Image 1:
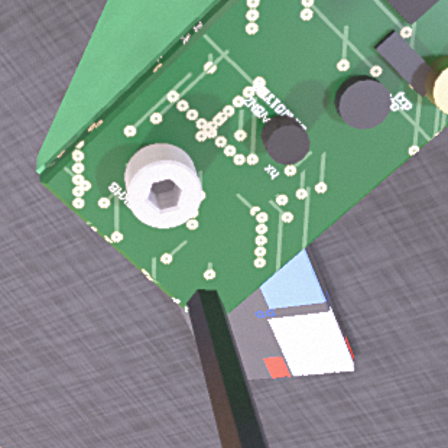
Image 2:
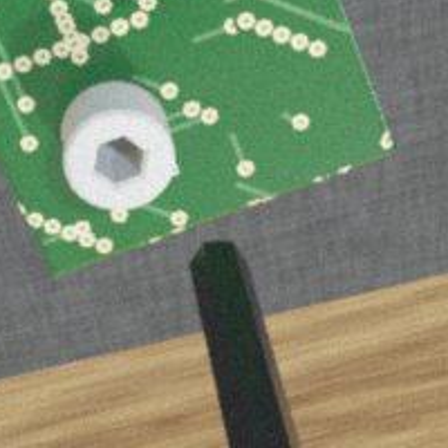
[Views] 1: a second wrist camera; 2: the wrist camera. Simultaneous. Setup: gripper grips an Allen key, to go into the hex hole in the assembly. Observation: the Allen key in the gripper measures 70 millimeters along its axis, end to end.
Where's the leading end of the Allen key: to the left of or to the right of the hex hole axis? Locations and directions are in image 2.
right
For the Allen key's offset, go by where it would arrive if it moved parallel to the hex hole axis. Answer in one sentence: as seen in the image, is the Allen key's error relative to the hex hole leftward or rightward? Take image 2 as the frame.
Its error is rightward.
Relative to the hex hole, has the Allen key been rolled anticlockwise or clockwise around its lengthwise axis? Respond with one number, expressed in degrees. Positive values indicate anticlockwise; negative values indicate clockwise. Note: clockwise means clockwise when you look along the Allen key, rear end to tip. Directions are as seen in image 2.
-20
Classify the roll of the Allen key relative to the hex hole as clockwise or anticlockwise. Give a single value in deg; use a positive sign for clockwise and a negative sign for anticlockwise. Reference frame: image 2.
20
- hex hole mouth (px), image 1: (165, 195)
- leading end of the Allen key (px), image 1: (204, 302)
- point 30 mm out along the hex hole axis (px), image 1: (196, 315)
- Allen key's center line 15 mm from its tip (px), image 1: (226, 379)
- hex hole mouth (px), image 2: (119, 162)
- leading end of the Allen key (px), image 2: (217, 261)
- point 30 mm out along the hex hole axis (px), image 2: (148, 356)
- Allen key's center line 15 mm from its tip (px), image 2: (246, 376)
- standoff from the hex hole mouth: 18.0 mm
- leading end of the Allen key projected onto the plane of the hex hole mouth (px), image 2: (190, 157)
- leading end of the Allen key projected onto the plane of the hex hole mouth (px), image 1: (185, 233)
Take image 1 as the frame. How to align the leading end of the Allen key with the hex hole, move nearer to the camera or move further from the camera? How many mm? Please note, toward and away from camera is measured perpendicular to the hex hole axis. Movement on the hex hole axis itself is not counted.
6.5 mm nearer
